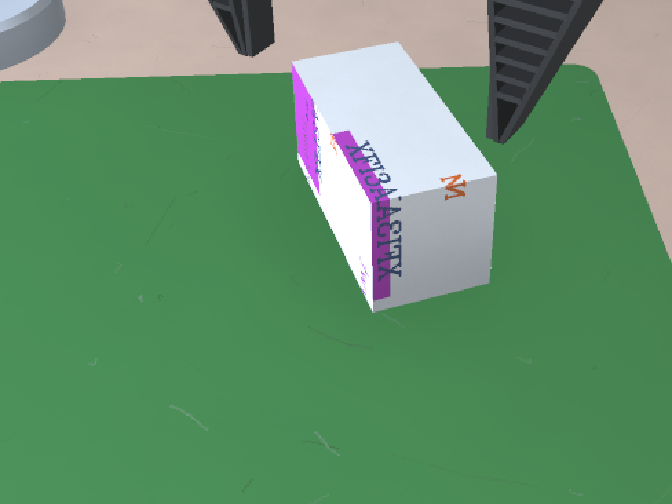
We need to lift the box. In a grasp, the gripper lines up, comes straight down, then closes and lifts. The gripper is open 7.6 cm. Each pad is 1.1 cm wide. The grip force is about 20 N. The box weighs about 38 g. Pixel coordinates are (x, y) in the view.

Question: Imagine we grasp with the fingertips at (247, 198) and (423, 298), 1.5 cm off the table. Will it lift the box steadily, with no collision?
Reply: No.
